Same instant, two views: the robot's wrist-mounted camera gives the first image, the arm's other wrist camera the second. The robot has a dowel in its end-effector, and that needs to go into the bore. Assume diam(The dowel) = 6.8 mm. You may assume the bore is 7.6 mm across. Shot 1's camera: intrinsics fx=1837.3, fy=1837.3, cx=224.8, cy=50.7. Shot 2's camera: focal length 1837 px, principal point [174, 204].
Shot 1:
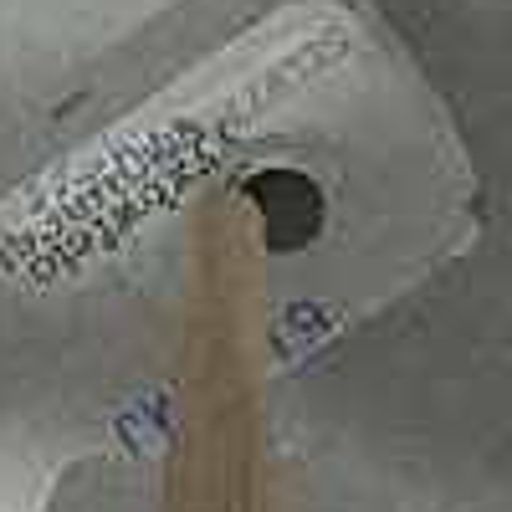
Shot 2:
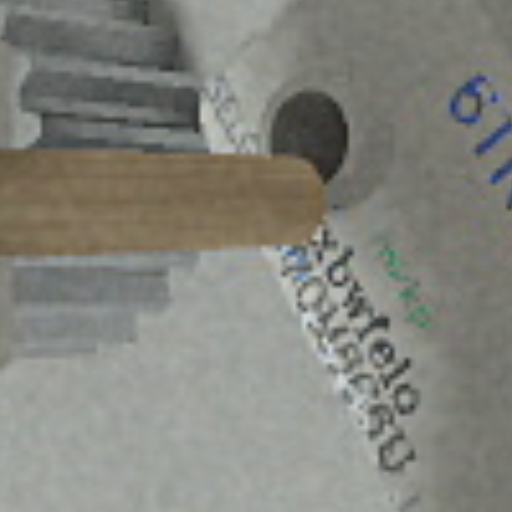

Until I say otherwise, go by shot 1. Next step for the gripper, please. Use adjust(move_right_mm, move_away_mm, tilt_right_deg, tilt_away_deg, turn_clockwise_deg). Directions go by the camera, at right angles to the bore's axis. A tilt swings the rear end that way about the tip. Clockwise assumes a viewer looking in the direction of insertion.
adjust(4.7, 0.4, 3, -2, 0)
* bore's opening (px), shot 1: [278, 211]
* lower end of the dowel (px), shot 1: [221, 226]
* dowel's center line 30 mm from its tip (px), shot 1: [219, 439]
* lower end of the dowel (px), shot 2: [288, 201]
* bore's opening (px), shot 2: [308, 139]
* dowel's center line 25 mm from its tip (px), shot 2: [56, 203]
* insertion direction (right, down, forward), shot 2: [0.67, 0.04, 0.74]
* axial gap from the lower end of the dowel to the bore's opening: 2 mm
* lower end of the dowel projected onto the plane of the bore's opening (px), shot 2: [308, 202]
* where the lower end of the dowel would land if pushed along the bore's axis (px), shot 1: [219, 214]
